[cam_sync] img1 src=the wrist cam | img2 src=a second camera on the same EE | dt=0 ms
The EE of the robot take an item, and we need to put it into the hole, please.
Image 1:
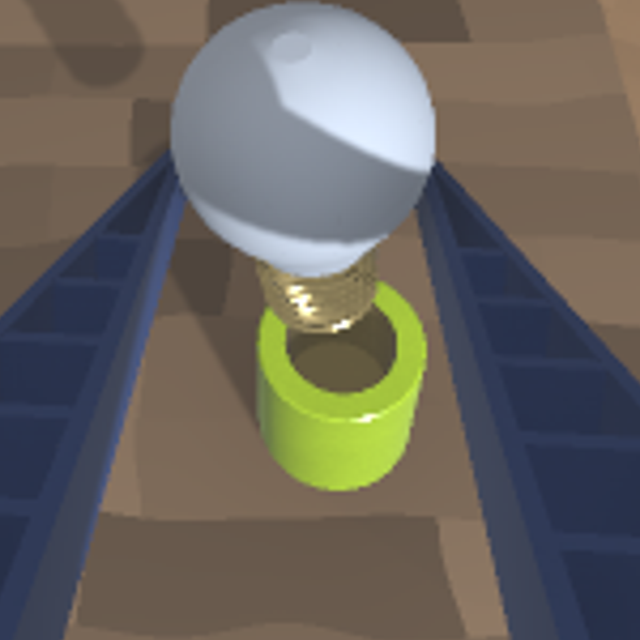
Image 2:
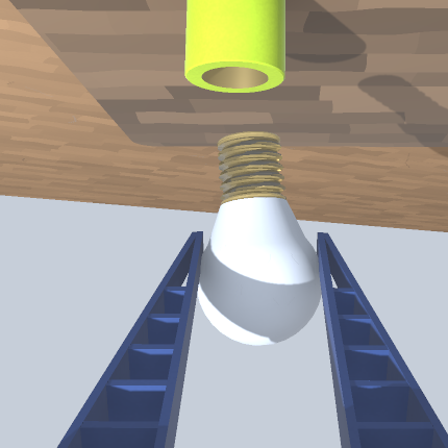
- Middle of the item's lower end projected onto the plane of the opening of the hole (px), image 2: [249, 78]
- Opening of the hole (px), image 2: [235, 78]
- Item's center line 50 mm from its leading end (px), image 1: [292, 58]
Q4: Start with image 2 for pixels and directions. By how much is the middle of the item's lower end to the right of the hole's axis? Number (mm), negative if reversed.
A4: 4
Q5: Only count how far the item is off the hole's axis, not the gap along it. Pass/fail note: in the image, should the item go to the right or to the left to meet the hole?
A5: To the left
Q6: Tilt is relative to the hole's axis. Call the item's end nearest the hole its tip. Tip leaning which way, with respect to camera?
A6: Away from the camera.
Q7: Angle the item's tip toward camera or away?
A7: toward
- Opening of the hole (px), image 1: [341, 341]
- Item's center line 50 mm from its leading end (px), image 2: [264, 337]
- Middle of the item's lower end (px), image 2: [248, 139]
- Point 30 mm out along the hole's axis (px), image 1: [351, 235]
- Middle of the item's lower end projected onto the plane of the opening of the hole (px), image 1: [316, 338]
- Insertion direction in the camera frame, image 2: [0.01, -0.98, 0.20]
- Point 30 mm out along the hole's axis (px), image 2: [233, 190]
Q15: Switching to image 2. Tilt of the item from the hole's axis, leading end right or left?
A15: Left
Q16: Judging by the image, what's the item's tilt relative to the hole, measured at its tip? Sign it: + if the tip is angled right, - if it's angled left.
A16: -5°
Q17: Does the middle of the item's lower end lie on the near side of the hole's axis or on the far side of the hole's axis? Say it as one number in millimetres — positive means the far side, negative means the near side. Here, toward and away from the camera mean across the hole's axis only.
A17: 0
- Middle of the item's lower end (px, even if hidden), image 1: [319, 283]
